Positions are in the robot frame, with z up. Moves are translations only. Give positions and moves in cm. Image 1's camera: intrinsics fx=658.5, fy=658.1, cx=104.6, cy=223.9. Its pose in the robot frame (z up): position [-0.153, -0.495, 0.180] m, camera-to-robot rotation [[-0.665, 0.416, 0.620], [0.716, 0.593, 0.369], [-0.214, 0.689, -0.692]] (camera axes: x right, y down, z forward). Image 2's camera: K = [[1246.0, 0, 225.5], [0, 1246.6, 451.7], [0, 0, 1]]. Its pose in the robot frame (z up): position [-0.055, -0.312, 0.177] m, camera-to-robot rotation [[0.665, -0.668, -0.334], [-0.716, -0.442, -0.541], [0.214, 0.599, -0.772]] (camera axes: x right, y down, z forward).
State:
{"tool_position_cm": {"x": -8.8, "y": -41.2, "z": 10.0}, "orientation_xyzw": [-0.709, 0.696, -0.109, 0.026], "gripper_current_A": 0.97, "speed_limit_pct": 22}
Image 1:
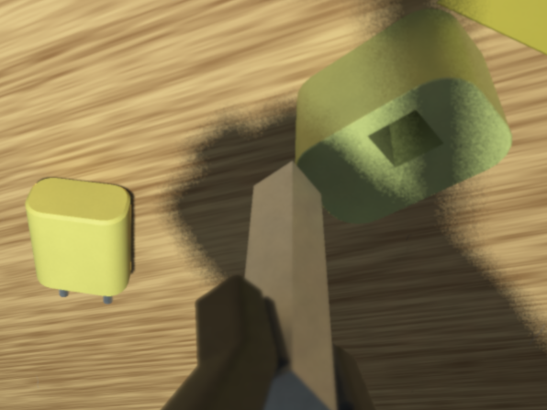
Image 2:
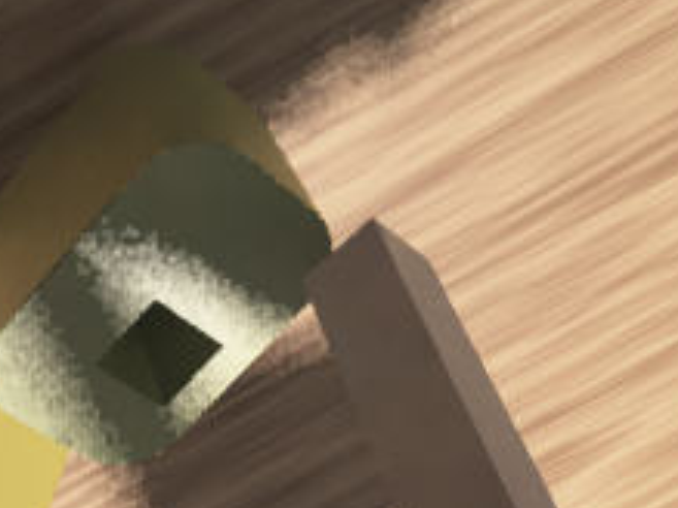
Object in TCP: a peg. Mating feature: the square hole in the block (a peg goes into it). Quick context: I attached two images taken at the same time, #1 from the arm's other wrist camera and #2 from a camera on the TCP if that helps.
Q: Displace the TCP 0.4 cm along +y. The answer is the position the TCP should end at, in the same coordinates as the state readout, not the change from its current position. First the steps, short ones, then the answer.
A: Now at {"x": -8.8, "y": -41.2, "z": 10.0}
Move by {"x": 0.0, "y": 0.4, "z": 0.0}
x: -8.8 + 0.0 = -8.8
y: -41.2 + 0.4 = -40.8
z: 10.0 + 0.0 = 10.0
Answer: {"x": -8.8, "y": -40.8, "z": 10.0}
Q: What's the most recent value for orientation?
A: [-0.709, 0.696, -0.109, 0.026]
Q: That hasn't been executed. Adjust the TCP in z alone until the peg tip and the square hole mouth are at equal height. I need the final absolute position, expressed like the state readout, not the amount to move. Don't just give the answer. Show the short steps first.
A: Now at {"x": -8.8, "y": -41.2, "z": 10.0}
Move by {"x": 0.0, "y": 0.0, "z": -0.8}
x: -8.8 + 0.0 = -8.8
y: -41.2 + 0.0 = -41.2
z: 10.0 - 0.8 = 9.2
Answer: {"x": -8.8, "y": -41.2, "z": 9.2}
